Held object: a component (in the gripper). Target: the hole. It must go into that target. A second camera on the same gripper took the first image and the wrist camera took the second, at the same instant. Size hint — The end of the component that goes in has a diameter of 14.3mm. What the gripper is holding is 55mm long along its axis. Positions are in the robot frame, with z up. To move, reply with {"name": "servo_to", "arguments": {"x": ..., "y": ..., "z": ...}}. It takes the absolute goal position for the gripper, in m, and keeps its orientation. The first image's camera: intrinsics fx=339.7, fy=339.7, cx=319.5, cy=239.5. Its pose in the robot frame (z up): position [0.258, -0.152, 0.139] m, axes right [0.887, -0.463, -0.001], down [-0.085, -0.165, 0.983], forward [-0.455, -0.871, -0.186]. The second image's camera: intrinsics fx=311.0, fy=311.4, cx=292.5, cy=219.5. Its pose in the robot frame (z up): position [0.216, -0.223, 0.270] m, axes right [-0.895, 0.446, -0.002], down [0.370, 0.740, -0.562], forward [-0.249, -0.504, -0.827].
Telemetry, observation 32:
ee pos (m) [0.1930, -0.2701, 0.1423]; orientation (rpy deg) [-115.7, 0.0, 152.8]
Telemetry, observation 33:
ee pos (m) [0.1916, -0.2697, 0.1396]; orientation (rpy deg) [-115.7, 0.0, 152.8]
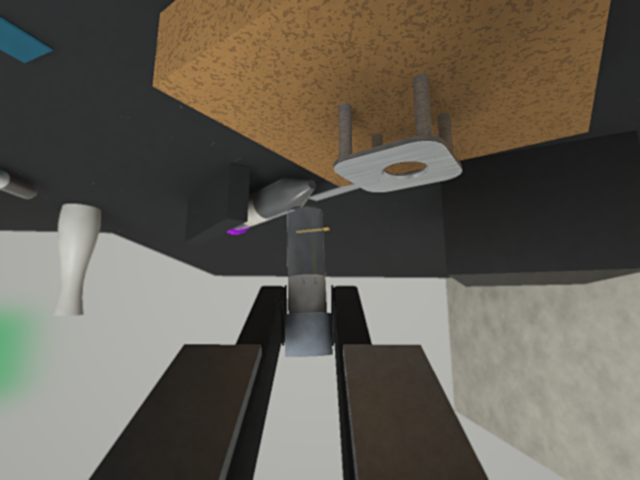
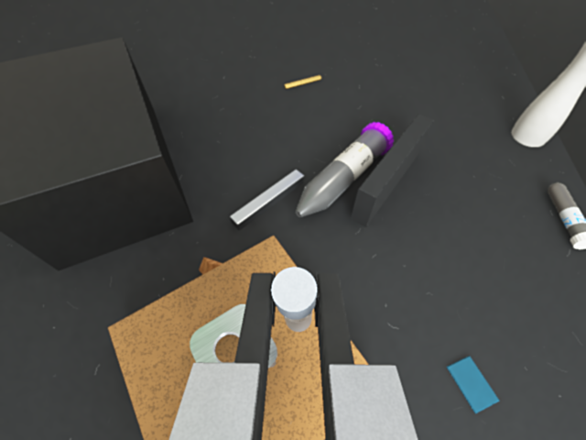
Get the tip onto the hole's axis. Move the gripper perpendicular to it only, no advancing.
{"name": "servo_to", "arguments": {"x": 0.2312, "y": -0.2755, "z": 0.1396}}
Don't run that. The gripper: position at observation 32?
[0.1930, -0.2701, 0.1423]
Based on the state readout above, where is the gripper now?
[0.1916, -0.2697, 0.1396]
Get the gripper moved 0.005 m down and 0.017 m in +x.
{"name": "servo_to", "arguments": {"x": 0.2086, "y": -0.2697, "z": 0.1346}}
